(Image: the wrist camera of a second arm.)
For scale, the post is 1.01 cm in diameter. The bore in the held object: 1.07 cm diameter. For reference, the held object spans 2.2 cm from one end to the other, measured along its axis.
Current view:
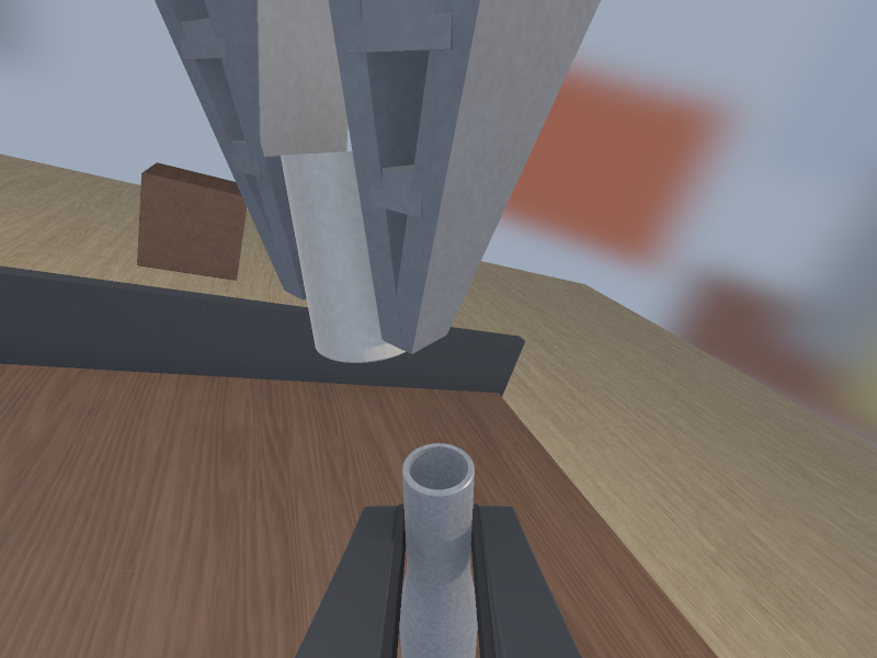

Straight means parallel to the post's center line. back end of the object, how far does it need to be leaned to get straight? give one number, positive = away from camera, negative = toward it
-3.1°
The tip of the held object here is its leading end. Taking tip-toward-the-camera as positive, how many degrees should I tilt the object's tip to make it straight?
-3.1 degrees
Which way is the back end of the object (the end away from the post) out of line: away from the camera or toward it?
Away from the camera
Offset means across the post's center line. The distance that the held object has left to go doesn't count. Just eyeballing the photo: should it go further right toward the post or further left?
It should go further right.
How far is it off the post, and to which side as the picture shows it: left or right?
8.5 mm to the left
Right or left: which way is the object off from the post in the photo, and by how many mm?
Left, 8.5 mm
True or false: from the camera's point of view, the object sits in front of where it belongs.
False
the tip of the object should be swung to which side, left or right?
left
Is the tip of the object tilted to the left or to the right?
The tip is tilted to the right.
